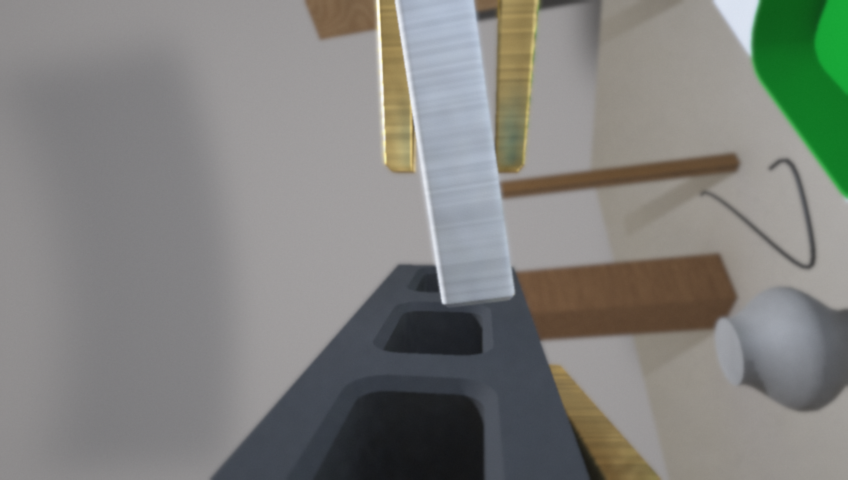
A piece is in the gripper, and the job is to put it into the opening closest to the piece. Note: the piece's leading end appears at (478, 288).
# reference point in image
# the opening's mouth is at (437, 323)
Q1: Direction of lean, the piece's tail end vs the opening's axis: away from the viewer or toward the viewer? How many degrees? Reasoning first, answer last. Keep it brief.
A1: If it were straight, the piece would be seen about 77° from end-on
It's seen about 77° from end-on
Its tail end leans 77 - 77 = 0°
So: 0°
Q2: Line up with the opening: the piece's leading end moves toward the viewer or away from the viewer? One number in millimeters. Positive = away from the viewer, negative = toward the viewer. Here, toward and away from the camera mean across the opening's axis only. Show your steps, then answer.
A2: Leading end at (478, 288), opening at (437, 323)
Gap along the axis ≈ 8.8 mm
Pushed straight in, it lands at (477, 327)
Its miss has a component of 2.6 px toward the viewer
Scale that way ≈ 1.34 px/mm
Offset = 2.6 / 1.34 = 1.9 mm
So: 1.9
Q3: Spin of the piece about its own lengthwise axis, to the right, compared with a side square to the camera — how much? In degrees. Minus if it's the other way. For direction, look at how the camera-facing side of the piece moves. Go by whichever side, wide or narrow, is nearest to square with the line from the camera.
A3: -1
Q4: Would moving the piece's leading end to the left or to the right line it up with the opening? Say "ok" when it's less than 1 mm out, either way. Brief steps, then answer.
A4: Leading end at (478, 288), opening at (437, 323)
Gap along the axis ≈ 8.8 mm
Pushed straight in, it lands at (477, 327)
Its miss has a component of 39.9 px to the right
Scale that way ≈ 4.43 px/mm
Offset = 39.9 / 4.43 = 9.0 mm
So: Left
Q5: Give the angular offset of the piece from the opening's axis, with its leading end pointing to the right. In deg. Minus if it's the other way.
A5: 9
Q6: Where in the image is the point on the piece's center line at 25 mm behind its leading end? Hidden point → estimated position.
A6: (461, 176)
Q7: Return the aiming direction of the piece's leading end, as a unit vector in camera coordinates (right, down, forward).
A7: [0.15, 0.98, 0.11]
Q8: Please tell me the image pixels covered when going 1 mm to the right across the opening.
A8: 4.4
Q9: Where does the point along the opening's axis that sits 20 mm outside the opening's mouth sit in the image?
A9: (438, 237)
